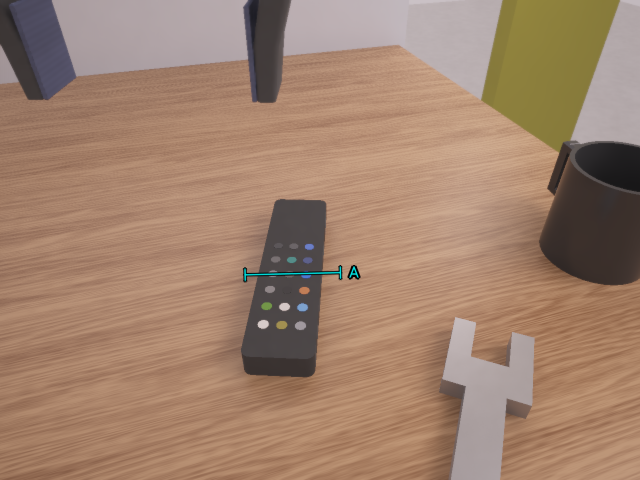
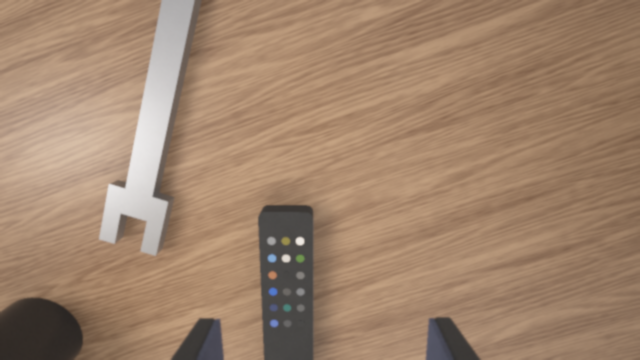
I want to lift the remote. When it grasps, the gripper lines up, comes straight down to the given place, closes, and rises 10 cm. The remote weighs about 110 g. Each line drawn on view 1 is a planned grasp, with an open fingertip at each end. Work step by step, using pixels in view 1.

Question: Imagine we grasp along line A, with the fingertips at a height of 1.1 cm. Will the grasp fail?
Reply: Open fingertips: [245, 274] and [340, 272]
Way in: clear.
The fingers overlap it by 0.8 cm from their tips.
Width at the pads: 4.6 cm
Once gripped, the pads press on it about 5° from head-on.
Weight: about 110 g
Center of mass: [291, 272], 0.3 cm horizontally from the middle of where it's gripped
The pads can hold that.
Answer: No.
